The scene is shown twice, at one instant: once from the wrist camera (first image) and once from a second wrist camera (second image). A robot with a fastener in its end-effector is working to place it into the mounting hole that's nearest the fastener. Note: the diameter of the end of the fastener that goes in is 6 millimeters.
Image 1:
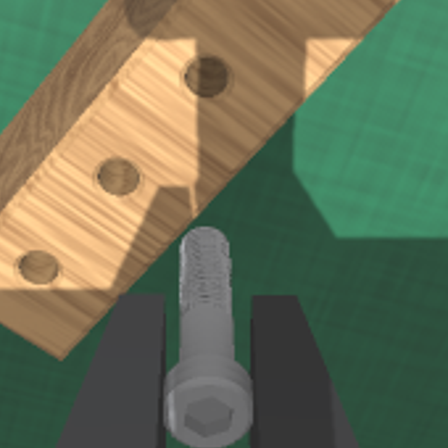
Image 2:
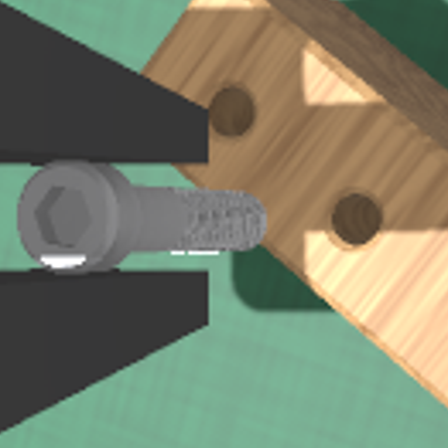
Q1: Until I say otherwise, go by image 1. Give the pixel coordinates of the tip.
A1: (204, 246)
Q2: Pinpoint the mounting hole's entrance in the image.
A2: (206, 80)
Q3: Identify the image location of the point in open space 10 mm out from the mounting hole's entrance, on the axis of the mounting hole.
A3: (206, 111)
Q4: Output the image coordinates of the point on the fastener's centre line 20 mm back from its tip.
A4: (206, 342)
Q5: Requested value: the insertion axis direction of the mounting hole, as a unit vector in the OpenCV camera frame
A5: [-0.02, -0.61, 0.80]
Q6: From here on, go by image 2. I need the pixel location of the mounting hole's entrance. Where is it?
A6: (353, 219)
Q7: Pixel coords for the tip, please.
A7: (241, 221)
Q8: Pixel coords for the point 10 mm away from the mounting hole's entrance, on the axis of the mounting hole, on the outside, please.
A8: (322, 219)
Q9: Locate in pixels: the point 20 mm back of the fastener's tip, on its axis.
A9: (141, 218)
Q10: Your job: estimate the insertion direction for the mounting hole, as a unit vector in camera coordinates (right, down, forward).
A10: [0.29, 0.00, 0.96]
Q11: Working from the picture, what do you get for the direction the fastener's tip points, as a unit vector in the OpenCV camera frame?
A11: [0.31, 0.01, 0.95]
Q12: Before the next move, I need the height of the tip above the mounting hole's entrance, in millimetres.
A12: 39
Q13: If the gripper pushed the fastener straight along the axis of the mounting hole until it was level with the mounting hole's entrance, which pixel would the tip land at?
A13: (379, 220)
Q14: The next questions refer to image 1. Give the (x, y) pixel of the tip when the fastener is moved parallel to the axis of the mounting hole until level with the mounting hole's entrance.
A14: (205, 101)
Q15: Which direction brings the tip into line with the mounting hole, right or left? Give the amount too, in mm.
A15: 0 mm
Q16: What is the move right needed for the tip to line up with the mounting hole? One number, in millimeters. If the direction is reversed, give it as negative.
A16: 0
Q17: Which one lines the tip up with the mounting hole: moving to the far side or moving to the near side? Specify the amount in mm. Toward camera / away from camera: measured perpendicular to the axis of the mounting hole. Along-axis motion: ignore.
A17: 3 mm to the near side
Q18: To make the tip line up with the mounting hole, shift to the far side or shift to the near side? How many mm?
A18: 3 mm to the near side
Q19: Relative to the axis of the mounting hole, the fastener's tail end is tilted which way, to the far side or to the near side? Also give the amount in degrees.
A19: 1° to the near side
